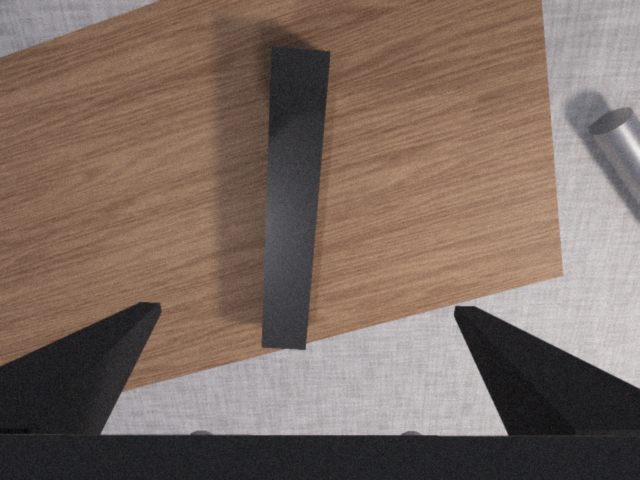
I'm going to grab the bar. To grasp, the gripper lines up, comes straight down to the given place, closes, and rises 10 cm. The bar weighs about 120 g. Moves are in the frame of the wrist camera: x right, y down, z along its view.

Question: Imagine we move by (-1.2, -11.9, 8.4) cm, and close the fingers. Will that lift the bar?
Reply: Yes
